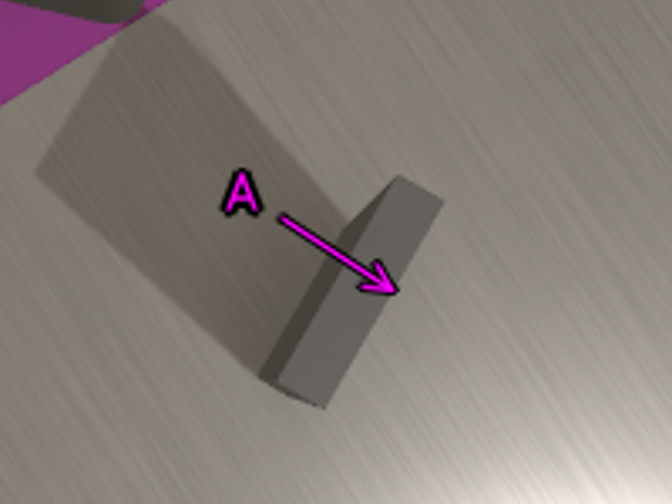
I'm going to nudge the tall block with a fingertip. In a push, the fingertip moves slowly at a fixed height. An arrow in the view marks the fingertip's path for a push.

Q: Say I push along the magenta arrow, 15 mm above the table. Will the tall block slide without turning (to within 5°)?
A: No
